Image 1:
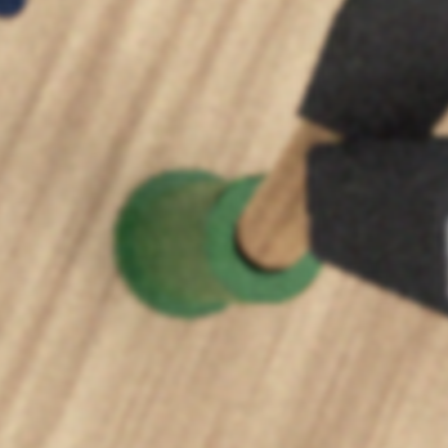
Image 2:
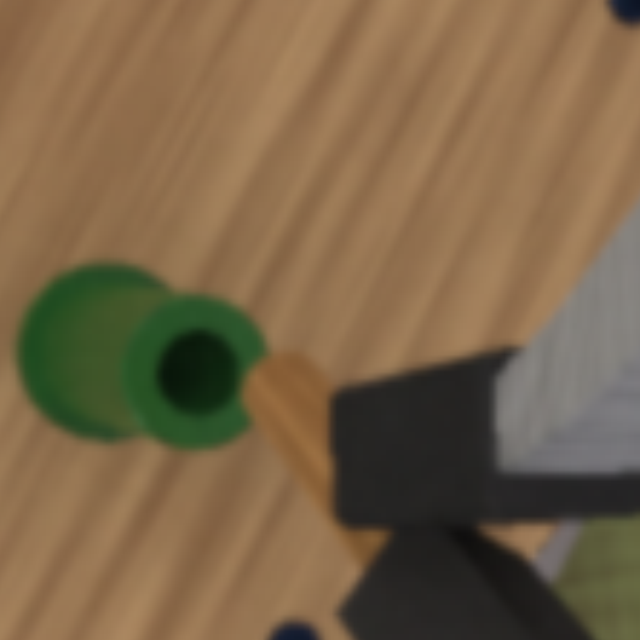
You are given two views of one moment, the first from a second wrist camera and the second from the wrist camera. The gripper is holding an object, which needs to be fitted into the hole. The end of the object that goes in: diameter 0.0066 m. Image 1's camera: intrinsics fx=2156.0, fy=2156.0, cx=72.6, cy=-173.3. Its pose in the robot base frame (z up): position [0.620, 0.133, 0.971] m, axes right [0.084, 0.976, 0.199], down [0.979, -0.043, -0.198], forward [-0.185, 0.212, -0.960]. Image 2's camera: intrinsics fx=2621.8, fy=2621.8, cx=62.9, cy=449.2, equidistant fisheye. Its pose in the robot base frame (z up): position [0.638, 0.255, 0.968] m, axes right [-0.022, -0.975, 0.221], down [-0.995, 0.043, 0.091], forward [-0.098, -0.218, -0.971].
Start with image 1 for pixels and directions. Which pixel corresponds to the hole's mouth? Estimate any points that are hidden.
[267, 238]
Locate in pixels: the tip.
[271, 236]
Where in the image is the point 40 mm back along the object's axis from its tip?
[389, 60]
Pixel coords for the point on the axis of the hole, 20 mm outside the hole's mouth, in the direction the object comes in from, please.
[329, 235]
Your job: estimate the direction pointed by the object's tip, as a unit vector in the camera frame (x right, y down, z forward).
[-0.15, 0.51, 0.85]
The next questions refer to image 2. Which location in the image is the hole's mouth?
[198, 373]
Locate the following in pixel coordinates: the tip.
[280, 385]
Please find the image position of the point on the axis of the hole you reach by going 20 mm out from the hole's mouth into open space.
[270, 389]
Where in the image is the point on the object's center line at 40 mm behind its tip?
[460, 623]
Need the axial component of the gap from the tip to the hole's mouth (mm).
12 mm
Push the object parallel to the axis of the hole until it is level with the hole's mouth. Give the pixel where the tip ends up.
[236, 375]
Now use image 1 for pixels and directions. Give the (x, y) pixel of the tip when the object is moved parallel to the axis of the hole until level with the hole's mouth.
[235, 238]
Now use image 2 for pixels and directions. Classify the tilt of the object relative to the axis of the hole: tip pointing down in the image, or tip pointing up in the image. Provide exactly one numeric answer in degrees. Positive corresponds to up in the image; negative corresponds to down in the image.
18
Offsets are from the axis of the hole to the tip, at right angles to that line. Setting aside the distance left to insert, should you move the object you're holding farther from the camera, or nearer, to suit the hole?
Nearer
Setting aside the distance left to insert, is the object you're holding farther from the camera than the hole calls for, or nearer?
Farther
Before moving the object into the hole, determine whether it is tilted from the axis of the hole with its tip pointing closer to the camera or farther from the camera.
Closer
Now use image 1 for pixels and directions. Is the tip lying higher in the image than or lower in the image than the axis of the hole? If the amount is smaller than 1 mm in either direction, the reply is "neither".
neither
